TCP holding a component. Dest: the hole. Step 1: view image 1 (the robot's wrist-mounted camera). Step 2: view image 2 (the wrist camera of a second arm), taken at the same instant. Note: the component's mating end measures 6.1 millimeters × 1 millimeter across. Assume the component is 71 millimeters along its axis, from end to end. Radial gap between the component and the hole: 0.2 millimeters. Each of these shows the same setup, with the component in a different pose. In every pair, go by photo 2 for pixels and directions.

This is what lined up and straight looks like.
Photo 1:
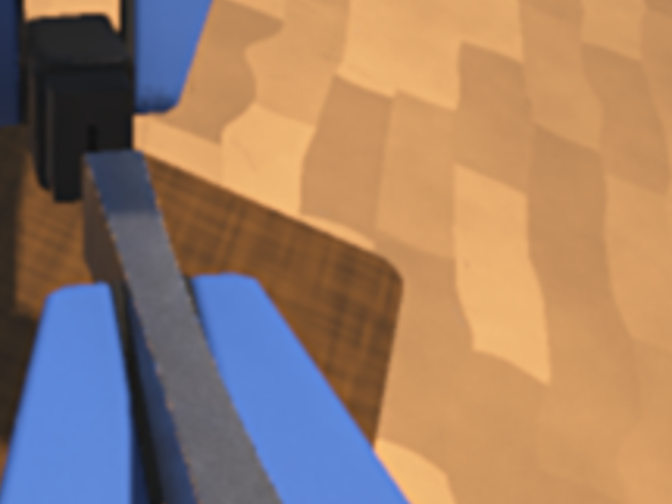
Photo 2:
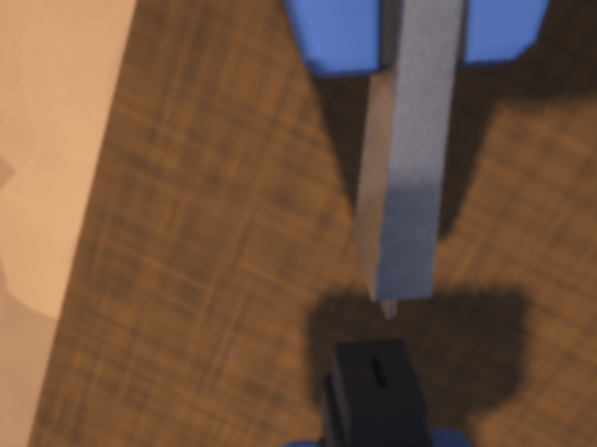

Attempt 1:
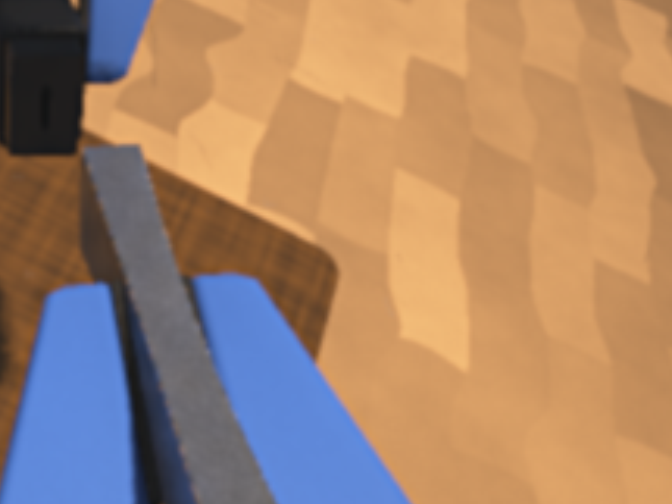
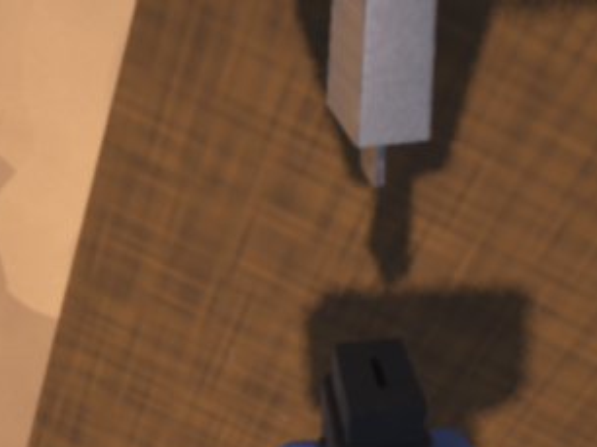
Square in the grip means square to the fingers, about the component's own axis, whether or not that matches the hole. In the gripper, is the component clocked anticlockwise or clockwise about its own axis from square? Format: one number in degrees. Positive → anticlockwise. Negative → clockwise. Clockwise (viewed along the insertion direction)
0
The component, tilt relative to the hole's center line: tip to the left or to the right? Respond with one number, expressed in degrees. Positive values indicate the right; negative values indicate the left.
1
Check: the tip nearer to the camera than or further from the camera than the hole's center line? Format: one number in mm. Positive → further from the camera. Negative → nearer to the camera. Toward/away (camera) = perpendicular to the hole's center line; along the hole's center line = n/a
-3.4
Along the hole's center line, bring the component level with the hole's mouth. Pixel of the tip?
x=355, y=387

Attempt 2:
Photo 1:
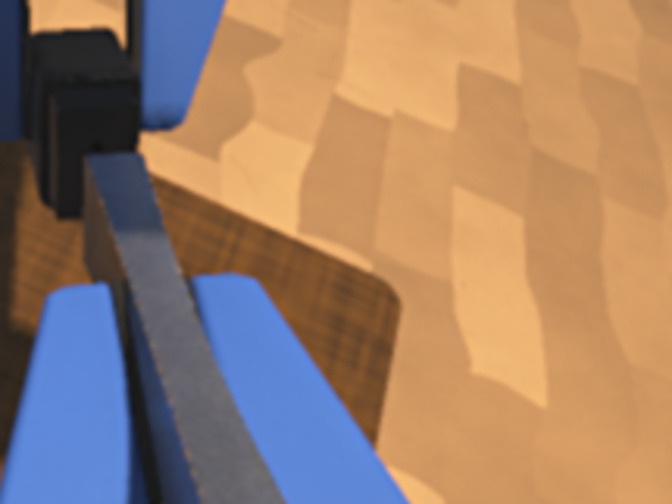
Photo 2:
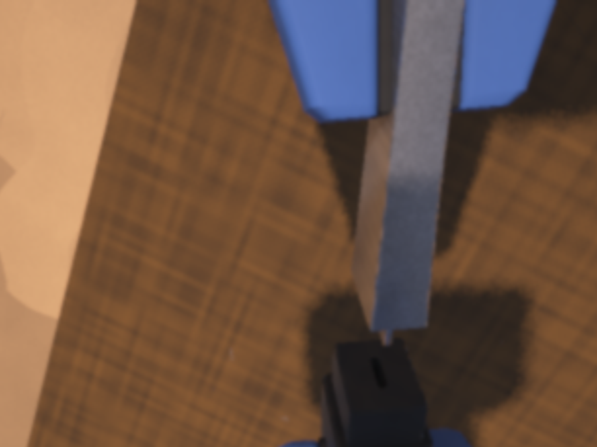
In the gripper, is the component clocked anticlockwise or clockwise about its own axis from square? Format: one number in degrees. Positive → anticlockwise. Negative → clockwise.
-1
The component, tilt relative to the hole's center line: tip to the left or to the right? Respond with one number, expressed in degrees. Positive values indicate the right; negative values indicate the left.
0
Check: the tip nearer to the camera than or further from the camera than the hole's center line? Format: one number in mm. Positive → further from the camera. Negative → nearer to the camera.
-0.1
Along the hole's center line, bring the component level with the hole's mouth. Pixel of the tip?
x=378, y=372

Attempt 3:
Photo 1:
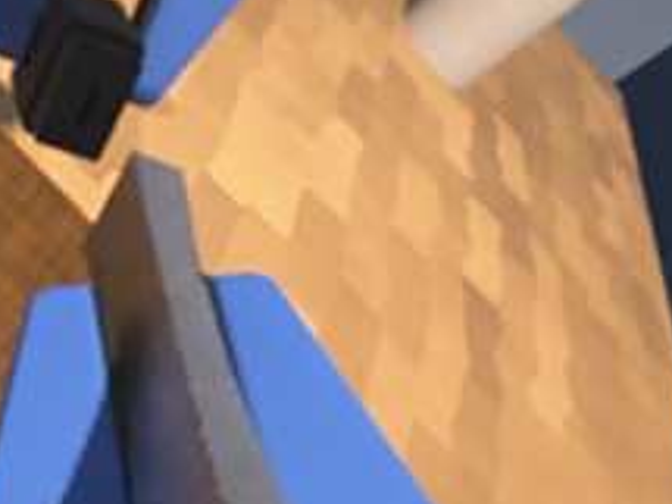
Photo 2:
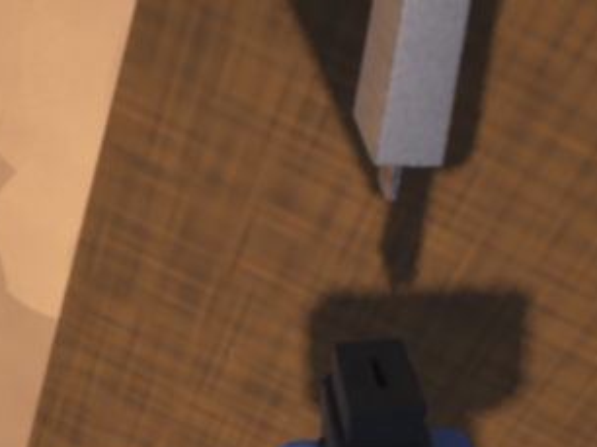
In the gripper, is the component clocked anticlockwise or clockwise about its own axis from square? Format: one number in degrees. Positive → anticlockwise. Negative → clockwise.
-25
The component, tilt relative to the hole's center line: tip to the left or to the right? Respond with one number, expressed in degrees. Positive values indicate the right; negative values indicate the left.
-5
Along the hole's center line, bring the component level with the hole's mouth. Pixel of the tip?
x=369, y=372

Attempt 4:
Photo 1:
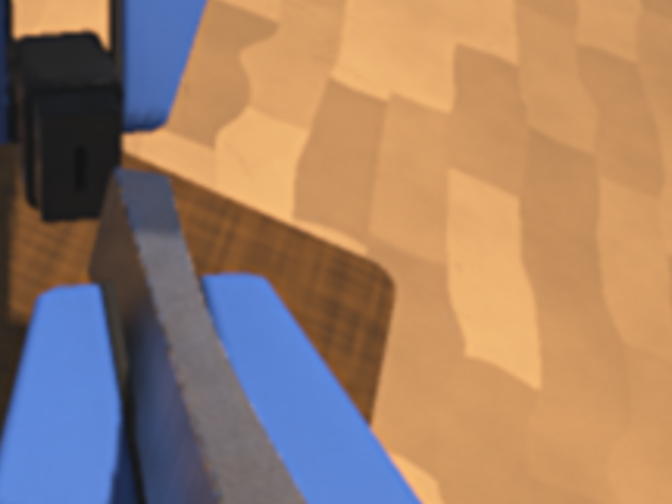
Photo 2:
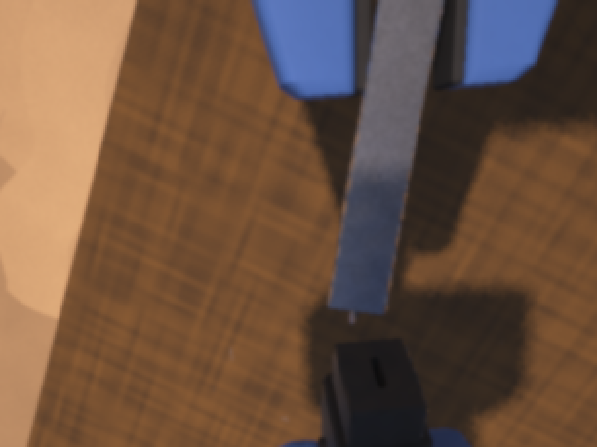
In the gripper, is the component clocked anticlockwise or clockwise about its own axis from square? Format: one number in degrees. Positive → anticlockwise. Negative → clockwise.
-14
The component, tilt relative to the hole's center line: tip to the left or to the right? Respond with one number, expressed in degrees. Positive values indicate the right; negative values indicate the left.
-5
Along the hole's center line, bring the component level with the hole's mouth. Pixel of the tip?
x=350, y=371
